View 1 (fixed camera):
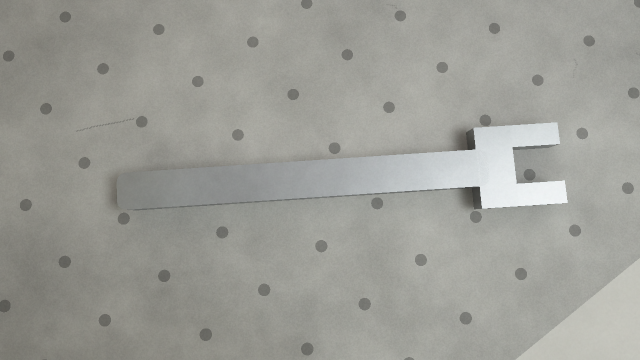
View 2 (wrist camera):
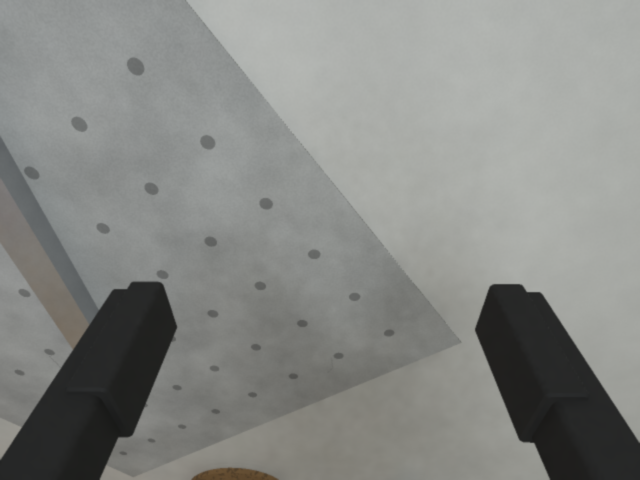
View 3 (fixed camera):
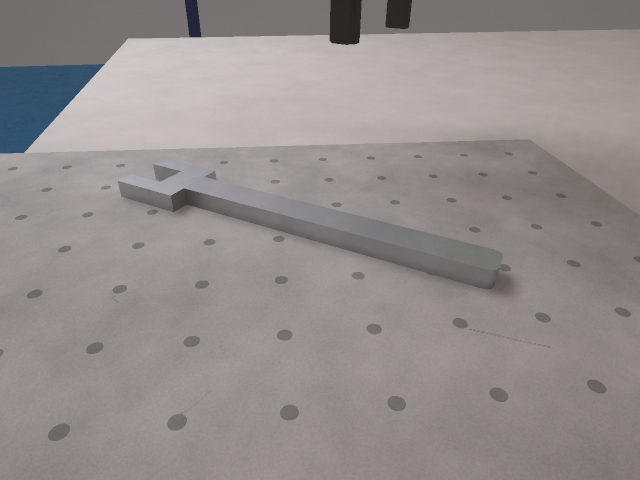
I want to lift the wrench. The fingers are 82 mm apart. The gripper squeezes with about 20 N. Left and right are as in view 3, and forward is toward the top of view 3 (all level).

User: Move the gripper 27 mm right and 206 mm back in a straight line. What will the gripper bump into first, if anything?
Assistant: Nothing
